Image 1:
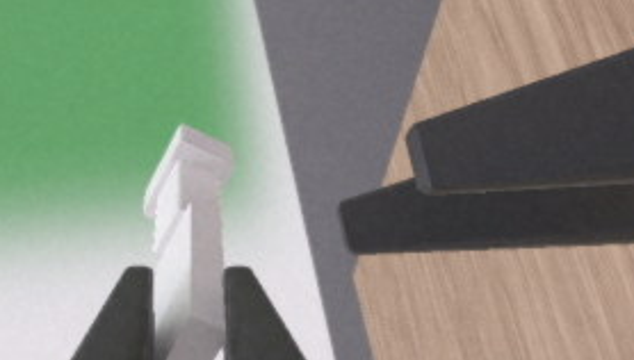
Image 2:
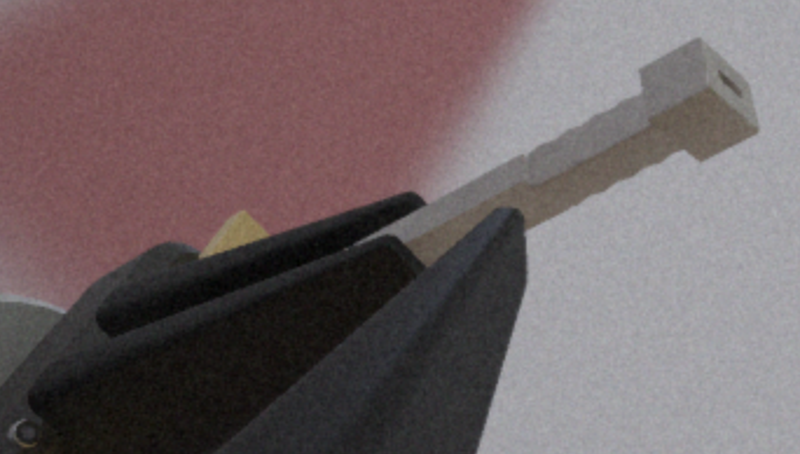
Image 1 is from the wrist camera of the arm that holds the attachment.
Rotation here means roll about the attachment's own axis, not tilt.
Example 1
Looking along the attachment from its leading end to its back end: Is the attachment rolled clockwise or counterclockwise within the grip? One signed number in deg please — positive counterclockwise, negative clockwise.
26.4

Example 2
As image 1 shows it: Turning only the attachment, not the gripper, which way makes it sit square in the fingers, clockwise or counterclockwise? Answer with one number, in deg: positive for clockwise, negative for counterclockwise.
-26.4

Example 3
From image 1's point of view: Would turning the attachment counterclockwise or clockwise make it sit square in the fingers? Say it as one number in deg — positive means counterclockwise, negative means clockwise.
26.4
